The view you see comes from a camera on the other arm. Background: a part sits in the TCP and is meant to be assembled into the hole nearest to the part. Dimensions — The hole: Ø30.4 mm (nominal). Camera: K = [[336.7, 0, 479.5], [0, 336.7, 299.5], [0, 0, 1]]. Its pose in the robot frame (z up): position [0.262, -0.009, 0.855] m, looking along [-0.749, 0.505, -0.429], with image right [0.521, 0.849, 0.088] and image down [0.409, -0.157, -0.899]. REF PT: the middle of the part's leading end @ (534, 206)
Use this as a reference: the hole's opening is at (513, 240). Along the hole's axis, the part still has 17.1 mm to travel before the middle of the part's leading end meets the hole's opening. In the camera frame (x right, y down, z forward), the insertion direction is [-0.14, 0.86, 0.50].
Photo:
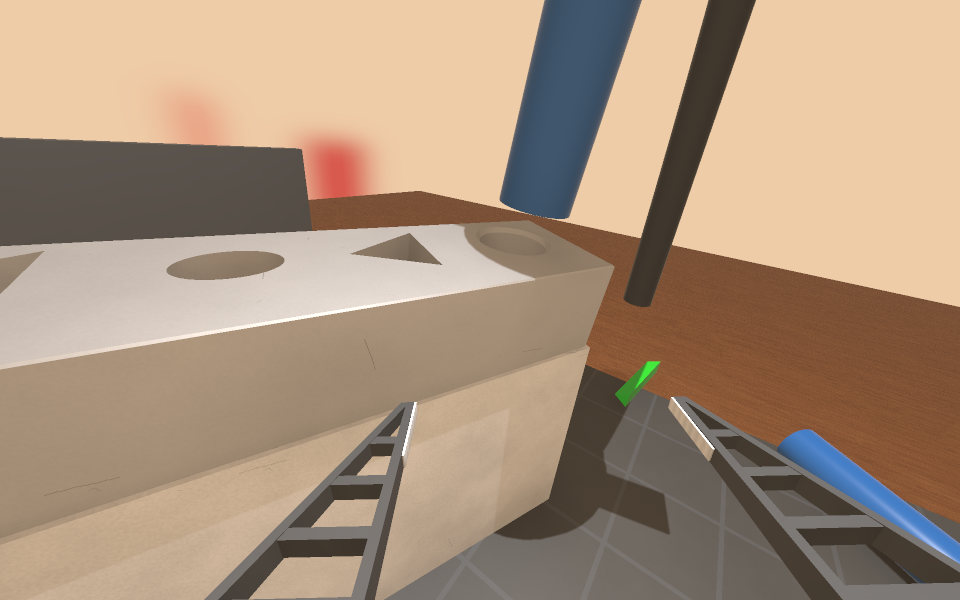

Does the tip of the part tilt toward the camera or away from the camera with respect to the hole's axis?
Toward
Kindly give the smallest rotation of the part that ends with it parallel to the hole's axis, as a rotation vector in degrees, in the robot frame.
[4, -1, 0]
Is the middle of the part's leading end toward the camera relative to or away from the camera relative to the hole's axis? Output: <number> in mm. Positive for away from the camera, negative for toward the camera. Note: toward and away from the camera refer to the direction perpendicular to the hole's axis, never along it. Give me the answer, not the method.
-3.5
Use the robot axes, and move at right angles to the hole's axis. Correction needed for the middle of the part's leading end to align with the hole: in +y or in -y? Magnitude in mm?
-y, 2.2 mm
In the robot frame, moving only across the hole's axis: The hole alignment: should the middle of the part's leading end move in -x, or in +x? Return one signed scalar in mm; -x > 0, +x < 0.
6.5
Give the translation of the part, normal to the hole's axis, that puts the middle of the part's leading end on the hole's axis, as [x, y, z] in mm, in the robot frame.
[-6.5, -2.2, 0.6]
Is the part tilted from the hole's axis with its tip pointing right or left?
Left
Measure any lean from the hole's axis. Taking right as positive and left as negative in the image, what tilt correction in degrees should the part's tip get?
3°
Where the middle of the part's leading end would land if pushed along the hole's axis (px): (525, 245)
